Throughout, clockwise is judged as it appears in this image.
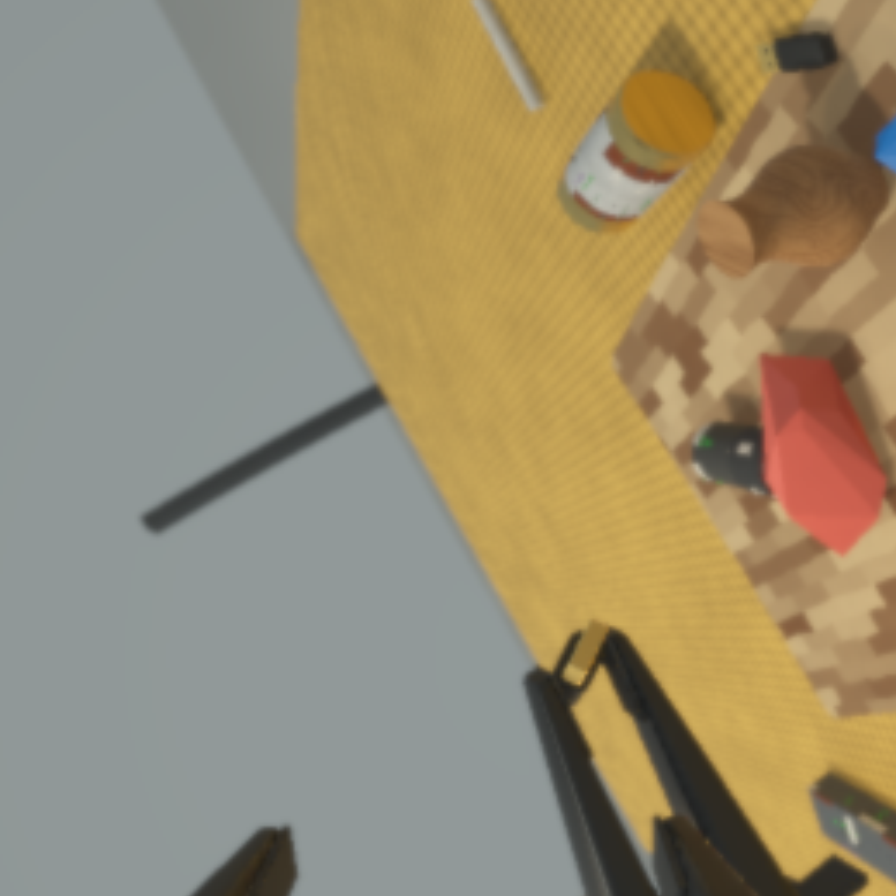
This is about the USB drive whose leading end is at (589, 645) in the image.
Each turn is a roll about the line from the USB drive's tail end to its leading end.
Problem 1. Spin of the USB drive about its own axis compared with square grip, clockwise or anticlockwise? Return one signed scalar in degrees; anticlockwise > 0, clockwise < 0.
29
